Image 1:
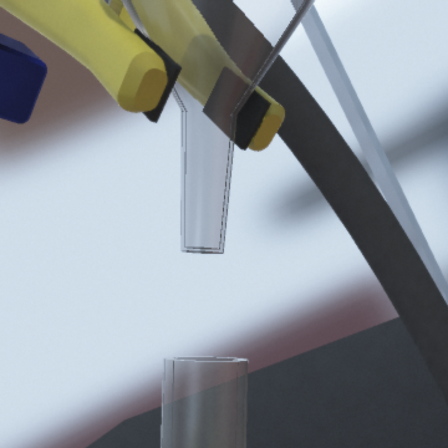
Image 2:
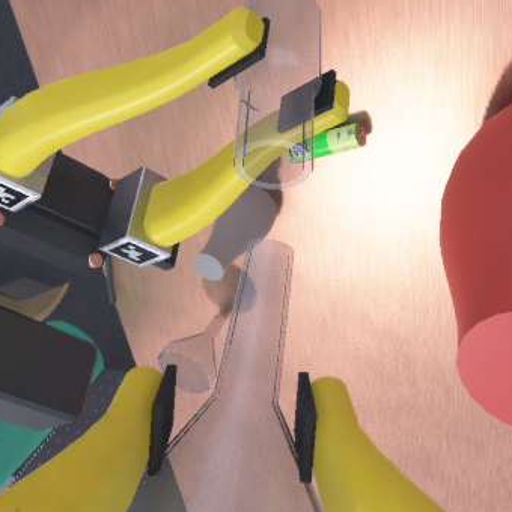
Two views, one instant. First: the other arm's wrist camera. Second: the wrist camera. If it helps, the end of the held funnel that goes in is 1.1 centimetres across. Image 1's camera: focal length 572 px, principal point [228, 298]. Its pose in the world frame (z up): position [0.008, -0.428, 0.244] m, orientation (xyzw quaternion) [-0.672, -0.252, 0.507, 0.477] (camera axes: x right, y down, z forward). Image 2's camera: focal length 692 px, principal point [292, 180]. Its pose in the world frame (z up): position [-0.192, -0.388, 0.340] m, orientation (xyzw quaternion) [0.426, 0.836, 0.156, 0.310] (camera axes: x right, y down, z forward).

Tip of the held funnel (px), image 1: [202, 252]
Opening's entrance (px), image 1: [205, 358]
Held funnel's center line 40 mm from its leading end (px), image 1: [212, 44]
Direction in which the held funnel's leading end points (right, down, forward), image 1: [-0.06, 0.99, 0.14]
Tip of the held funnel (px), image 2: [270, 248]
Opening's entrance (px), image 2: [273, 165]
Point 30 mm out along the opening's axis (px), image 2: [267, 295]
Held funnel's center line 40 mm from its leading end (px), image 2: [232, 481]
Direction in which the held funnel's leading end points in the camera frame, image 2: [0.14, -0.87, 0.47]
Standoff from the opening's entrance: 21.4 mm
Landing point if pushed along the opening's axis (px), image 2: [275, 158]
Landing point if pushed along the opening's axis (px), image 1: [199, 358]
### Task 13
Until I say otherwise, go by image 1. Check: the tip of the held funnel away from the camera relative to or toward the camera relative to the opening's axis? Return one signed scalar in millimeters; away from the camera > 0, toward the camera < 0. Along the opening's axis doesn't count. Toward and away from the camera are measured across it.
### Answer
1.8
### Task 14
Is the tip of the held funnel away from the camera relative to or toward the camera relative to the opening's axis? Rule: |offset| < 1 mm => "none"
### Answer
Away
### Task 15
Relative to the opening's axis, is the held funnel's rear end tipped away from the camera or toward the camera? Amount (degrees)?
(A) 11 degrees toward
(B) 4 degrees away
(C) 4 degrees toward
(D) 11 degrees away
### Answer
A
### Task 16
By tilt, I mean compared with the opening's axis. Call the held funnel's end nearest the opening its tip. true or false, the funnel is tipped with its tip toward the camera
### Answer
false
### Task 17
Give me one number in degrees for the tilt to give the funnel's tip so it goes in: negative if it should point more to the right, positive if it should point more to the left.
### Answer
-2°
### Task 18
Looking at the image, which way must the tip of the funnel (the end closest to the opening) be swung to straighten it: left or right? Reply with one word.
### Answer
right
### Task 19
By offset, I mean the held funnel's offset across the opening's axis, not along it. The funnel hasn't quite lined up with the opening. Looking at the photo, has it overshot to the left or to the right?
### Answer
It has overshot to the left.
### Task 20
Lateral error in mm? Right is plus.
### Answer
-1.2 mm
